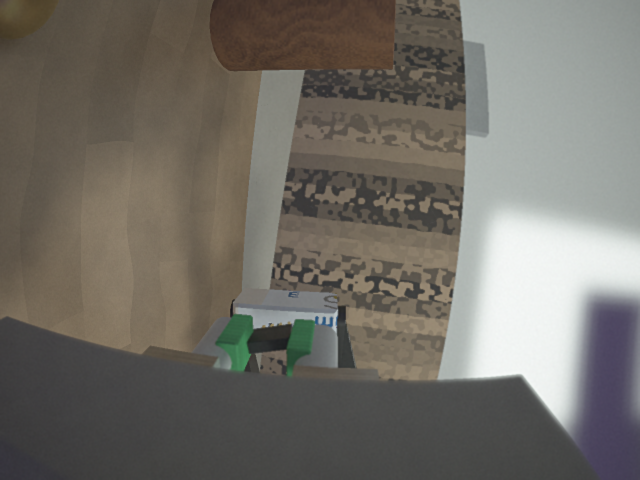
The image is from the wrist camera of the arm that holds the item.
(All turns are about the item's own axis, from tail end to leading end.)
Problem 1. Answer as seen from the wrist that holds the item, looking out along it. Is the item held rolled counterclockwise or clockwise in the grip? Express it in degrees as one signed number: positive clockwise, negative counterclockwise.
-12
